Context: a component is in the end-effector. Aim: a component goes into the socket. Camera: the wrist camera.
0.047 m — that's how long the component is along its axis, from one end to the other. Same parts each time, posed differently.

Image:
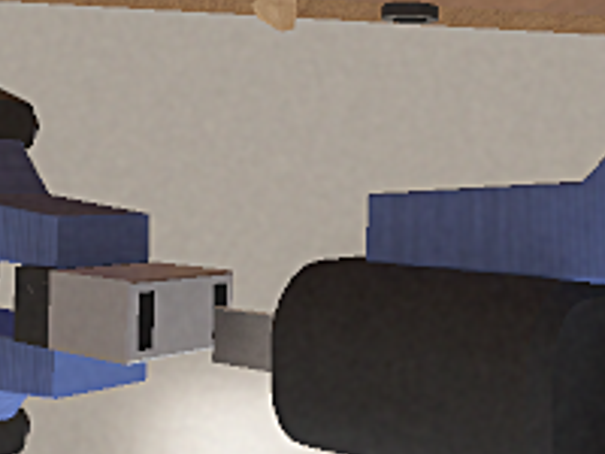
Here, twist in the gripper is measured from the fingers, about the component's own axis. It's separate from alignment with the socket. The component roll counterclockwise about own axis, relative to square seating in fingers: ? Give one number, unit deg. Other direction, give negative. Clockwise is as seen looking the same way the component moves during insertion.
0

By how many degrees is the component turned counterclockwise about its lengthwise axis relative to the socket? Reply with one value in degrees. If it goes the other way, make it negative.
0

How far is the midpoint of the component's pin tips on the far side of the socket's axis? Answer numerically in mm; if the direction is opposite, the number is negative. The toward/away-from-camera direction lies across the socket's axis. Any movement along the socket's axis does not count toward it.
0.4

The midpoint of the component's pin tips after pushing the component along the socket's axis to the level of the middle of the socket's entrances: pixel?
[186, 317]

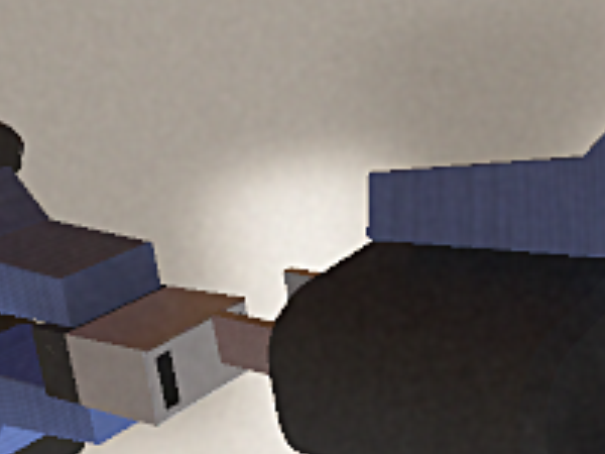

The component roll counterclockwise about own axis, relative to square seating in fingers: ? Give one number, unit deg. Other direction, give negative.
20

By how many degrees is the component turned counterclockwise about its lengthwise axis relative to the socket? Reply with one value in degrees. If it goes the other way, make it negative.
3

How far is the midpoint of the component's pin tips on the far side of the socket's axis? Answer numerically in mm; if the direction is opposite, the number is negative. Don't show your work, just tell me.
-3.3

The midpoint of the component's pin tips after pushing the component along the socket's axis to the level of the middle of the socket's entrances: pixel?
[197, 303]
